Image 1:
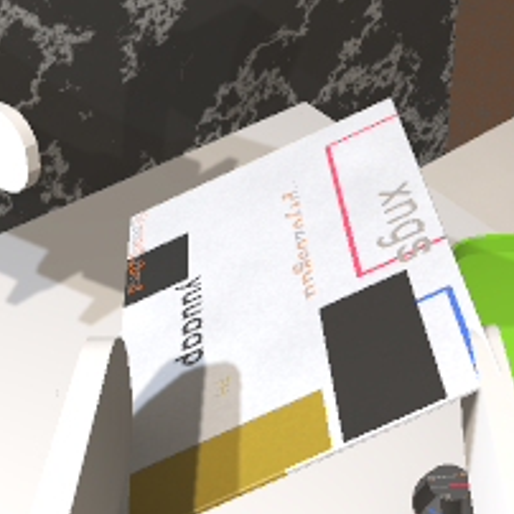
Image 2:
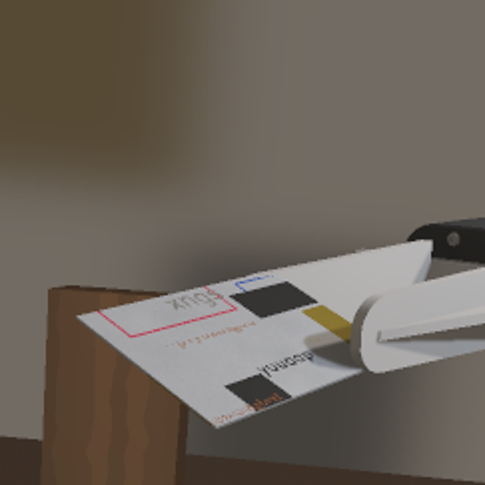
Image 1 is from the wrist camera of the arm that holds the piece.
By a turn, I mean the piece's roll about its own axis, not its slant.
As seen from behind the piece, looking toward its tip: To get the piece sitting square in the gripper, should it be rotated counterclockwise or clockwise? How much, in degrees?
Clockwise, 23°
